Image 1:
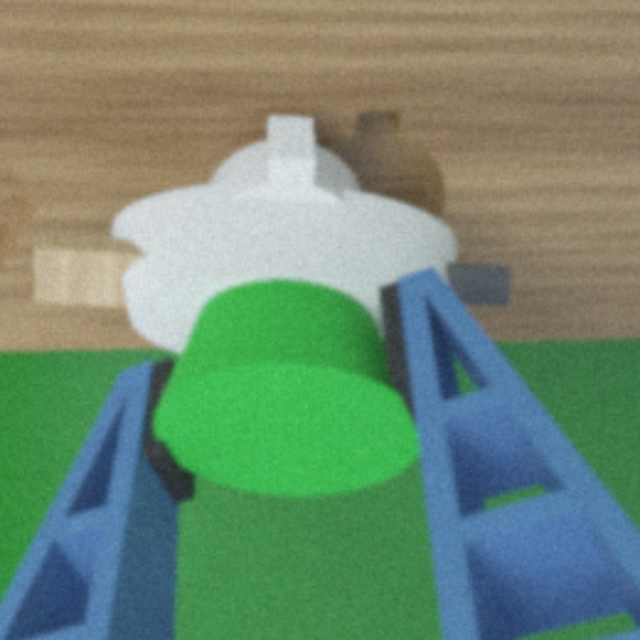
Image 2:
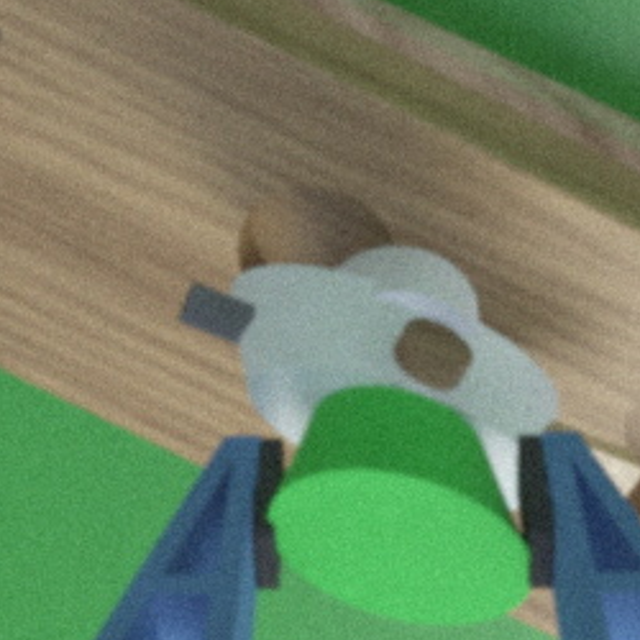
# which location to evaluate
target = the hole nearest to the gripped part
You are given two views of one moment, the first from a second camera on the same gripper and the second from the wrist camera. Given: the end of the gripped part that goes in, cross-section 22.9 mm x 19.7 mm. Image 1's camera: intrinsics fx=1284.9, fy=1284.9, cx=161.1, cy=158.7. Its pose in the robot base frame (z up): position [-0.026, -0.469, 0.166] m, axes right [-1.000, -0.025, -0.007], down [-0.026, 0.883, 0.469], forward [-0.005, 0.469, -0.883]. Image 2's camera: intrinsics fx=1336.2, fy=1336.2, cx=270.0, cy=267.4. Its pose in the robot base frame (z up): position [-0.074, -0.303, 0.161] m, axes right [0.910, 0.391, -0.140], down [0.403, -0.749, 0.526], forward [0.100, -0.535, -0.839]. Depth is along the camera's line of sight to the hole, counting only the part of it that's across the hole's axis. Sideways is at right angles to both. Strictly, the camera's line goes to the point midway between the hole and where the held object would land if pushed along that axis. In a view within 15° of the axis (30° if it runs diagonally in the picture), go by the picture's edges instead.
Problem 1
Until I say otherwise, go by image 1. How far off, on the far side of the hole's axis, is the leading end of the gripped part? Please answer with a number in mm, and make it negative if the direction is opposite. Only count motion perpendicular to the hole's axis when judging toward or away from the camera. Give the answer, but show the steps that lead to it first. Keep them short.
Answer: Image 1: tip at [282, 203], hole at [368, 203]
Image 2: tip at [395, 313], hole at [317, 259]
Let g be the gap along the axis, d the offset away from image 1's camera, and s the offset to the right in image 1
s ≈ -10.2 mm
In image 1 it looks -4.1 mm out along the axis: 0.54 g + 0.84 d + 0.05 s = -4.1
In image 2 it looks 2.8 mm out along the axis: 0.52 g - 0.83 d + 0.21 s = 2.8
Solving: g = 1.3 mm, d = -5.1 mm
Answer: -5.1
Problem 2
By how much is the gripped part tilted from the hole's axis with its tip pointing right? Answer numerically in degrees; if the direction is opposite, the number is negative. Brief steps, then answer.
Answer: Tip at [282, 203]
30 mm back along its center line: [286, 356]
If it were straight, that would be at [325, 345]
The difference has a component of 40.4 px left
At about 9.45 px/mm, that's 40.4 / 9.45 = 4.3 mm
Its tail end leans asin(4.3 / 30) = 8° that way, so its tip points right
Answer: 8
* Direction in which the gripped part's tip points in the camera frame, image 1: [0.07, -0.51, 0.86]
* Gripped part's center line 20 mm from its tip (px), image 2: [398, 412]
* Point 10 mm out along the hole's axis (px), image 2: [301, 302]
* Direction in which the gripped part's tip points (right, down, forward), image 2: [0.07, -0.51, 0.86]
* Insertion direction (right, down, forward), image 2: [0.21, -0.49, 0.84]
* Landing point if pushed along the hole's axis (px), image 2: [397, 307]
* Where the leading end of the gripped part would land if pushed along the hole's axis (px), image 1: [281, 198]
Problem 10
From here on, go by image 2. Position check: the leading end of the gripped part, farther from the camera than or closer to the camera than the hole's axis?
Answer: Farther
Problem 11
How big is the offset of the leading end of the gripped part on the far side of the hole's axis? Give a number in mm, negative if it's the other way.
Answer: 3.2
